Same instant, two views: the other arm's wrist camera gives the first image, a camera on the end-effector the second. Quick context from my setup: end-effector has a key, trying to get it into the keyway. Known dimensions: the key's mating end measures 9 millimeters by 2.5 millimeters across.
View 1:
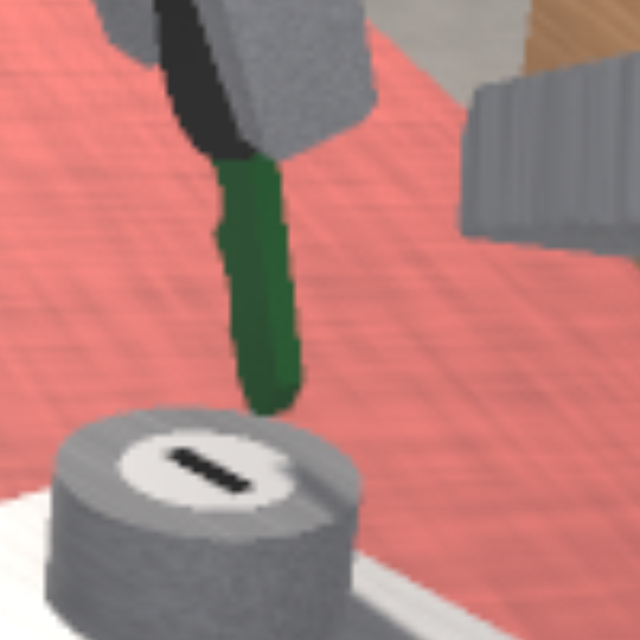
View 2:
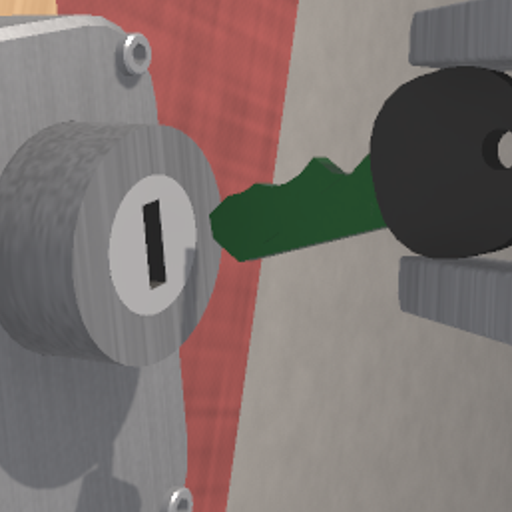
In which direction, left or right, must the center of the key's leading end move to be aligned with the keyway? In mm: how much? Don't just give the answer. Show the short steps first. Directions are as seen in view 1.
Leading end at x=269, y=411, keyway at x=209, y=470
Gap along the axis ≈ 3.7 mm
Pushed straight in, it lands at x=265, y=451
Its miss has a component of 54.5 px right
Scale that way ≈ 11.93 px/mm
Offset = 54.5 / 11.93 = 4.6 mm
=> left, 4.6 mm

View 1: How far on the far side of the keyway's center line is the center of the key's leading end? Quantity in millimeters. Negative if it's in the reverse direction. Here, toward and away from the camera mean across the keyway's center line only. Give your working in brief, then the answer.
View 1: leading end at x=269, y=411, keyway at x=209, y=470
View 2: leading end at x=218, y=226, keyway at x=154, y=244
Let g be the gap along the axis, d the offset away from view 1's camera, and s the offset to the right in view 1
s ≈ 4.6 mm
In view 1 it looks 5.4 mm out along the axis: 0.91 g + 0.42 d = 5.4
In view 2 it looks -2.6 mm across the axis (down is positive): -0.91 d + 0.42 s = -2.6
Solving: g = 3.6 mm, d = 5.0 mm
=> +5.0

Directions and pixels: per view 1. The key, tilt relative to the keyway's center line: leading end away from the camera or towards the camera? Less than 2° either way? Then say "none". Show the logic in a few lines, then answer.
If it were straight, the key would be seen about 66° from end-on
It's seen about 77° from end-on
Its tail end leans 77 - 66 = 11° away from the camera, so its leading end points towards the camera
=> towards

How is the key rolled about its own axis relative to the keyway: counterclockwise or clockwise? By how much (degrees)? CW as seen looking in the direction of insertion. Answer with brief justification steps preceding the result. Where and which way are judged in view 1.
Across its leading end, its midline runs from x=256, y=415 to x=282, y=408
Matched to the keyway, that would run from x=258, y=415 to x=280, y=408
So it's rolled about 14° clockwise
=> clockwise, 14°

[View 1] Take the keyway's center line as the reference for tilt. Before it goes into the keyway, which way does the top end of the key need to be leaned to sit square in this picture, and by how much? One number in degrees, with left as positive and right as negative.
-12°

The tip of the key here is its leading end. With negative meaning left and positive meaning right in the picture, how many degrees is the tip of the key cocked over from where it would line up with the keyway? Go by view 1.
12°
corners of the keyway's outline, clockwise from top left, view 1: x=159, y=454, x=185, y=446, x=259, y=487, x=233, y=495
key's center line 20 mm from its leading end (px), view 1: x=242, y=179
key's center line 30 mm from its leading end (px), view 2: x=449, y=165
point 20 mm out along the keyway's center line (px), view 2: x=316, y=258
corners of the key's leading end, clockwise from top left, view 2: x=209, y=214, x=223, y=214, x=227, y=237, x=212, y=238
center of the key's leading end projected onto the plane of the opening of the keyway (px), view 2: x=191, y=224
